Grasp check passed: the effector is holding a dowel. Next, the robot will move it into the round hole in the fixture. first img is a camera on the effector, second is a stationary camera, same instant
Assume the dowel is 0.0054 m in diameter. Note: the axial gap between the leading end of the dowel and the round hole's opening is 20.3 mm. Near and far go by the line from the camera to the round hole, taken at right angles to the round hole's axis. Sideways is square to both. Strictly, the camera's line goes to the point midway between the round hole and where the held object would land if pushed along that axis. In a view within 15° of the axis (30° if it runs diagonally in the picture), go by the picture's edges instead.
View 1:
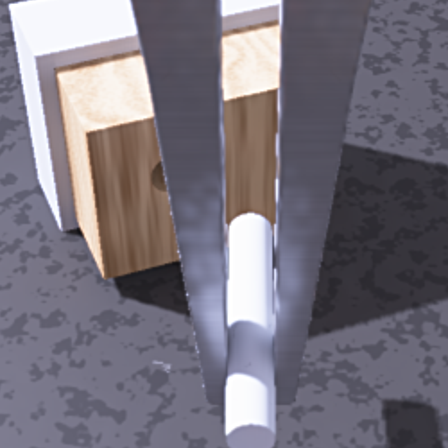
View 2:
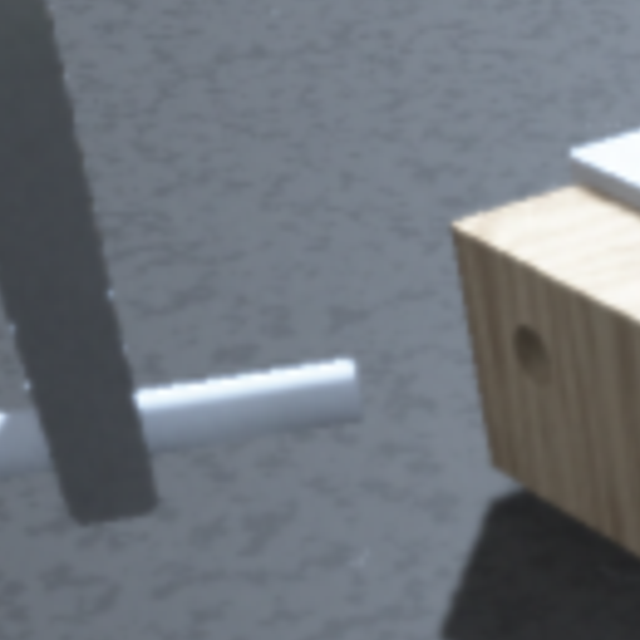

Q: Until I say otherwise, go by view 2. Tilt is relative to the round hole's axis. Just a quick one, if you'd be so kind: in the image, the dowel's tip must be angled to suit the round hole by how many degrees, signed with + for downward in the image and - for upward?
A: -10°

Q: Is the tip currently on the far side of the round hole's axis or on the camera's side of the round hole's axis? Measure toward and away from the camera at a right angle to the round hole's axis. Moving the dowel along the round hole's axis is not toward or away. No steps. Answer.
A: camera's side

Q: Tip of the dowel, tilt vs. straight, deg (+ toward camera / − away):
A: 19°
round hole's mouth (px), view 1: [172, 173]
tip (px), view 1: [250, 230]
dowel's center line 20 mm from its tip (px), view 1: [250, 342]
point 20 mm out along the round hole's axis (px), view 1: [222, 264]
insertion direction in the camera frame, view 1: [-0.37, -0.73, 0.58]
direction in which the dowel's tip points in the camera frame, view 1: [0.00, -0.77, 0.63]
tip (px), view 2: [357, 391]
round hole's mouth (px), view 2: [533, 356]
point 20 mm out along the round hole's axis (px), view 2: [346, 422]
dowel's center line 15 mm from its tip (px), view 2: [177, 419]
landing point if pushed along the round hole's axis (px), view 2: [550, 324]
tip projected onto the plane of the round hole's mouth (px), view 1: [197, 140]

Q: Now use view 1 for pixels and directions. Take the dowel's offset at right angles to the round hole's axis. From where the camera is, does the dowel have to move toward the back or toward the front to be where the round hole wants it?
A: back

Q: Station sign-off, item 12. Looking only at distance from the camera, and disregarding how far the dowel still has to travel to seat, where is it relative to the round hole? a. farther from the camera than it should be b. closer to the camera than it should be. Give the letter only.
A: b
